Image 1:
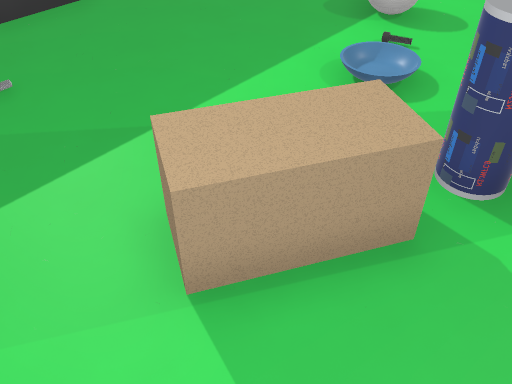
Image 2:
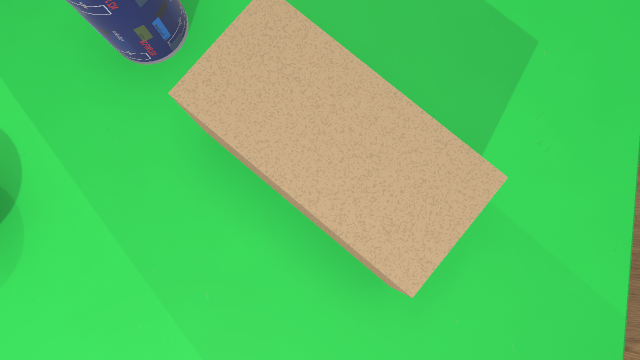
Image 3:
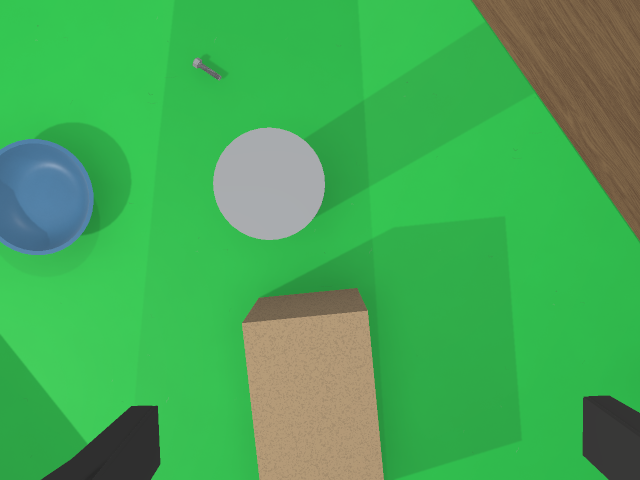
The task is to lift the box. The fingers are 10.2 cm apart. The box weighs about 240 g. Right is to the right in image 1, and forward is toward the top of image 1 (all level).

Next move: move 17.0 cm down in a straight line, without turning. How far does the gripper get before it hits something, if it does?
All the way
